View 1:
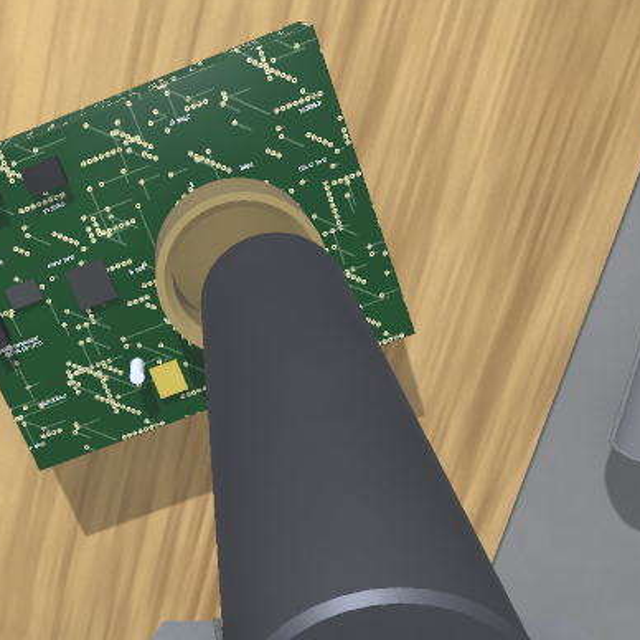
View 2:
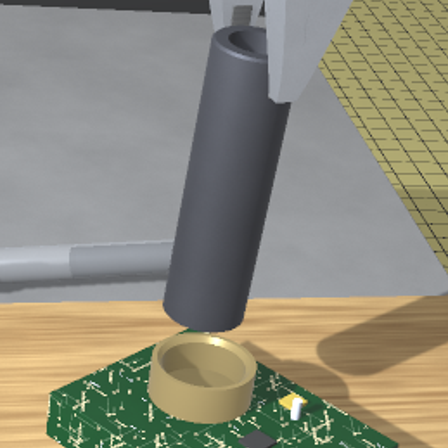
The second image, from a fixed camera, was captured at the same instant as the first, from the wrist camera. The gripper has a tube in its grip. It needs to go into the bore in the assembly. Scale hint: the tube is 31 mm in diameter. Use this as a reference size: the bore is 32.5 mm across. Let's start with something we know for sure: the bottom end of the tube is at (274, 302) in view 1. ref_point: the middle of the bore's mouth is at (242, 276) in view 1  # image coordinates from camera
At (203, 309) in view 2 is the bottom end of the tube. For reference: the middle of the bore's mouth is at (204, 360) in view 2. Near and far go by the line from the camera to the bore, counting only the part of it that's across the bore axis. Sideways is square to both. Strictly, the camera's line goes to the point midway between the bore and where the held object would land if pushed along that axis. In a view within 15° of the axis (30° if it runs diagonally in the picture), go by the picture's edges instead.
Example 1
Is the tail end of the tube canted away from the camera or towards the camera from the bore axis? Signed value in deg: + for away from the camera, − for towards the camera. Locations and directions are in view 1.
1

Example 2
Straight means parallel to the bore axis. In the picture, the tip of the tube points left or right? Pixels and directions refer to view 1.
right

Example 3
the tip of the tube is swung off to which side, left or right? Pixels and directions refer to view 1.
right

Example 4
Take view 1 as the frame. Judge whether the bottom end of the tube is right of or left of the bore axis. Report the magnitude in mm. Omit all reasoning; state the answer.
Right, 5 mm

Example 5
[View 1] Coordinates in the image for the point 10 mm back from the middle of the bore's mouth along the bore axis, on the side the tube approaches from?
(247, 291)

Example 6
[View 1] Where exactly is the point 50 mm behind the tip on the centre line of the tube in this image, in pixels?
(307, 424)

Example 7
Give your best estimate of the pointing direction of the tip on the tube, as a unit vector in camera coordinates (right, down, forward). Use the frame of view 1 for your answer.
[0.01, -0.32, 0.95]

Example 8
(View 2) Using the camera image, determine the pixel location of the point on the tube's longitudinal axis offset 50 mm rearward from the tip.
(227, 192)

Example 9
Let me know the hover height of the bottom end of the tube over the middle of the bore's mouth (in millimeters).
20 mm

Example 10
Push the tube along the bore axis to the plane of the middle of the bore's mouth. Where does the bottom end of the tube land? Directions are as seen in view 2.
(196, 354)

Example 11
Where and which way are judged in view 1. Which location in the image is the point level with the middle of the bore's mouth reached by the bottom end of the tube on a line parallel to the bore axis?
(262, 272)

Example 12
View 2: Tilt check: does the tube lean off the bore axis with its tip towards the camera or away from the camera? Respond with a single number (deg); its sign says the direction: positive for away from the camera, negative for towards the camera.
1
